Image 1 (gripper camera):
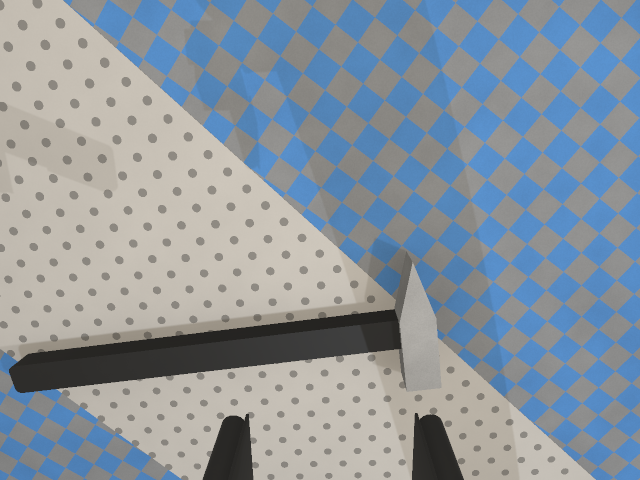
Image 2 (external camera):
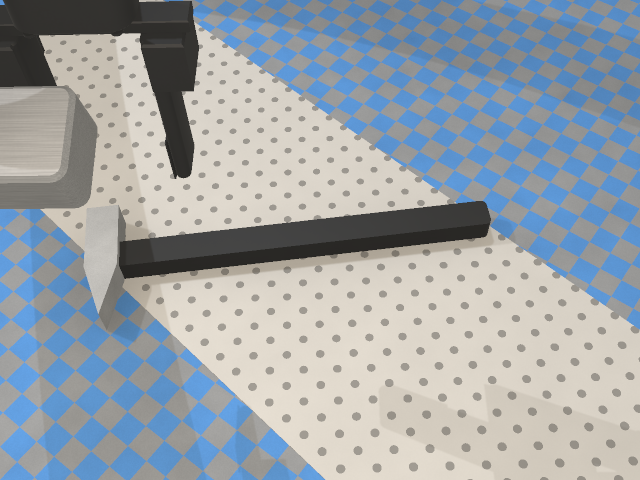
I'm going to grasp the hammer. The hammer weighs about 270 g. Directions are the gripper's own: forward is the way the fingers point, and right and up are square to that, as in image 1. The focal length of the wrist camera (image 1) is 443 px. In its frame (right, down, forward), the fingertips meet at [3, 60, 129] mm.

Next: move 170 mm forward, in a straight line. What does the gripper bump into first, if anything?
The table

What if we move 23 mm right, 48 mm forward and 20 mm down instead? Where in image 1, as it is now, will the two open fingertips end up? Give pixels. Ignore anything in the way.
[330, 403] and [446, 402]

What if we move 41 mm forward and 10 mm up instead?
[268, 345] and [393, 344]
